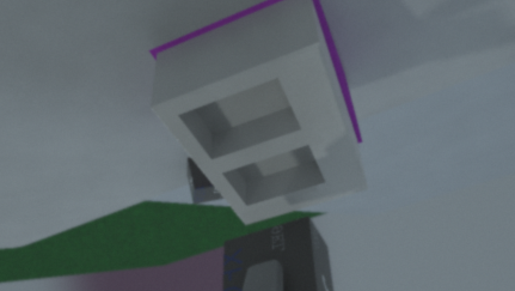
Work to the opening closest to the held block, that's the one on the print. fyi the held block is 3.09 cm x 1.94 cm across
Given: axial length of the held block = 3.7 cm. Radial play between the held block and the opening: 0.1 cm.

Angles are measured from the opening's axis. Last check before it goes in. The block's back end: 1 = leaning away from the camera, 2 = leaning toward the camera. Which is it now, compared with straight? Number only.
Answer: 2
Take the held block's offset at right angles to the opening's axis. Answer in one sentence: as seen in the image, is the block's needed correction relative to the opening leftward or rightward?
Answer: Its needed correction is rightward.
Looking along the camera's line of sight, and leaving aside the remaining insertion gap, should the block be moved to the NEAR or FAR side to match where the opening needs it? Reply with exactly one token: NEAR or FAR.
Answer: NEAR
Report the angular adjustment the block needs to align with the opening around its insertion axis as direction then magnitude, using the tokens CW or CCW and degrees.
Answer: CW 2
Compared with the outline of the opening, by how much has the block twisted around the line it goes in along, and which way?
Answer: Anticlockwise, 2°.
